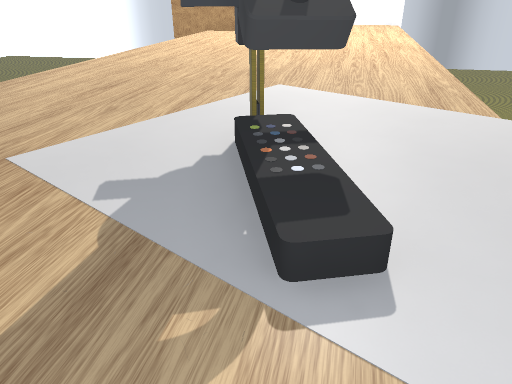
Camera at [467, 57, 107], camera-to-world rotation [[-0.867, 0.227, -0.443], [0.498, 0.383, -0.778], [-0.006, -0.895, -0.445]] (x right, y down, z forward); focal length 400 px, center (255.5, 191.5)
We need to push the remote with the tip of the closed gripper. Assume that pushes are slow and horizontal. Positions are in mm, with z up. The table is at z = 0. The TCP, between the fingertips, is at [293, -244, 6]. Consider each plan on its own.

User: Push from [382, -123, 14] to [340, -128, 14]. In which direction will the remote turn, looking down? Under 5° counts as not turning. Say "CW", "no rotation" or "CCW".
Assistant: no rotation

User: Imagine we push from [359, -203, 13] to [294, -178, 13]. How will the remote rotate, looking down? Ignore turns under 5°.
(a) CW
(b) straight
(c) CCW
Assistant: a
